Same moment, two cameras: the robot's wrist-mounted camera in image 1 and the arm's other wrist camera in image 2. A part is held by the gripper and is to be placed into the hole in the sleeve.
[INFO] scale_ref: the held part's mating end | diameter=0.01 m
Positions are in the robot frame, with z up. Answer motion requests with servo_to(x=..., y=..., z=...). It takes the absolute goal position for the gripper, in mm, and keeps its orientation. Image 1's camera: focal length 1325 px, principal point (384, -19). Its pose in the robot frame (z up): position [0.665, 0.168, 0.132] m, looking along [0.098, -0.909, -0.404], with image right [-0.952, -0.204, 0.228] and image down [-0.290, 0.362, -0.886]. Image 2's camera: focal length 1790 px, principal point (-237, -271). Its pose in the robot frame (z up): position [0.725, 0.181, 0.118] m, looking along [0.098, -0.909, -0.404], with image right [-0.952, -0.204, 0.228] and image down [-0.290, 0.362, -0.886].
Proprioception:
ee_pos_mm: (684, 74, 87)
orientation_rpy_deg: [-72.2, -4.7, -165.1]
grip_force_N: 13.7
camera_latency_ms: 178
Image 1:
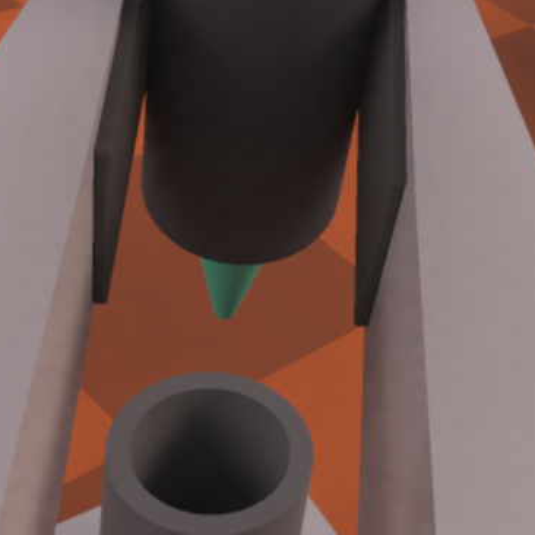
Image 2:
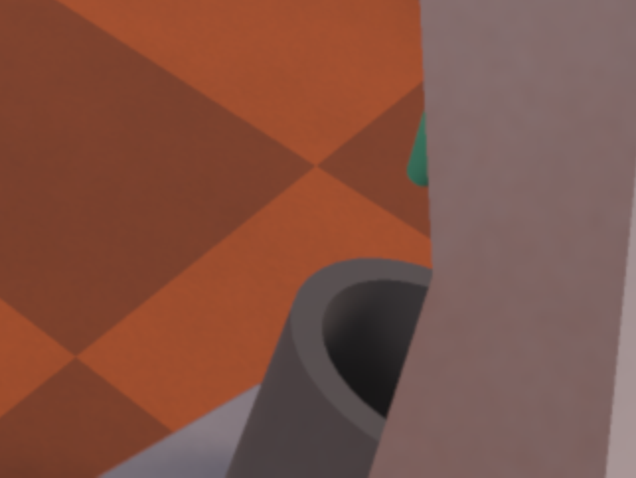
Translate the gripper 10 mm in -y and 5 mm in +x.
servo_to(x=689, y=64, z=87)

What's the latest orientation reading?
[-72.2, -4.7, -165.1]
